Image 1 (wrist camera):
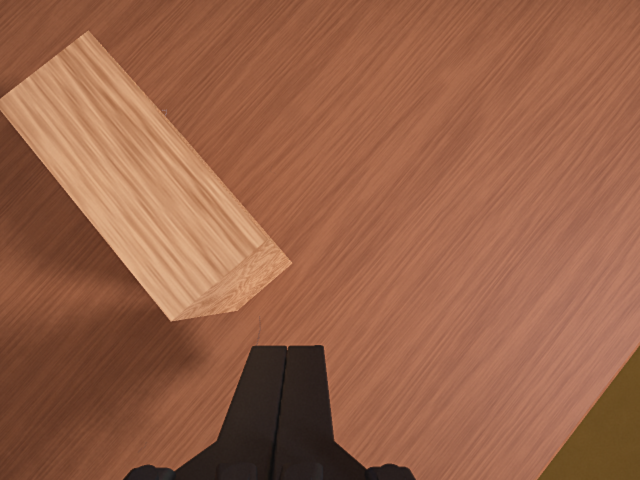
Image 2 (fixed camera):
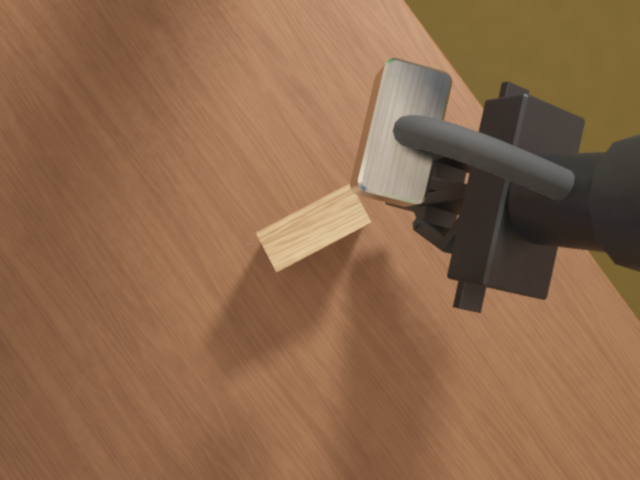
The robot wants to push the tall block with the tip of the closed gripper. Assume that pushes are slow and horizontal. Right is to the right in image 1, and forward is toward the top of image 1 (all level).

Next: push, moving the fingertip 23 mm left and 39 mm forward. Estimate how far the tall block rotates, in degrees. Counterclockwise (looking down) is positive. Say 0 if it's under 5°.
0

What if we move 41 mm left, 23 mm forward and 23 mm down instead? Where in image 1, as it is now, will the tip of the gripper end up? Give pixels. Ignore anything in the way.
(171, 293)

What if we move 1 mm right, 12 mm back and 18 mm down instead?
(297, 411)

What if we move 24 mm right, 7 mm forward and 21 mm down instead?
(371, 346)
